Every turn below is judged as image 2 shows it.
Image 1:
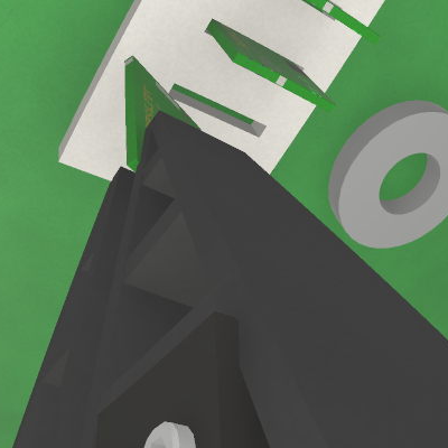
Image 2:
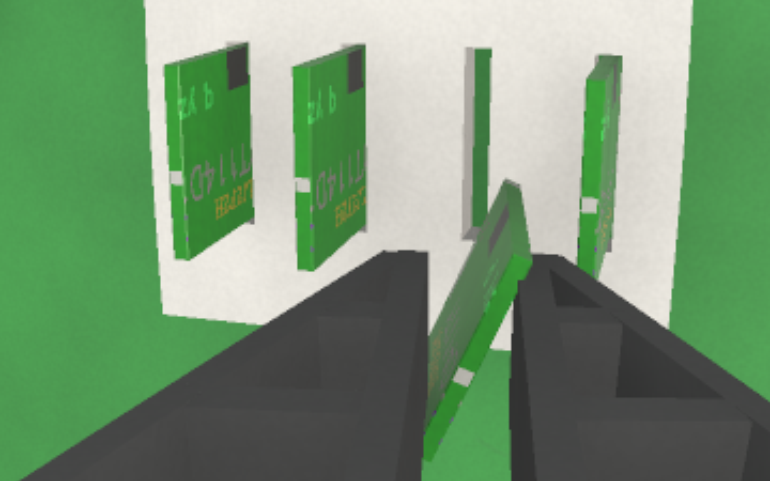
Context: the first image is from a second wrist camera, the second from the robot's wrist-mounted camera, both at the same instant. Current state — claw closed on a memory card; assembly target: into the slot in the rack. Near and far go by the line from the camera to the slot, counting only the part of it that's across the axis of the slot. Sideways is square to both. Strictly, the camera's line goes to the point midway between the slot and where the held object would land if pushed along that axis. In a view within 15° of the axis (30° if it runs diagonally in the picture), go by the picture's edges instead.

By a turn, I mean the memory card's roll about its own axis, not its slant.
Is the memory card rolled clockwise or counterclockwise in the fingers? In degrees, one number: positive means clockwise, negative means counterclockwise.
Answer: 23
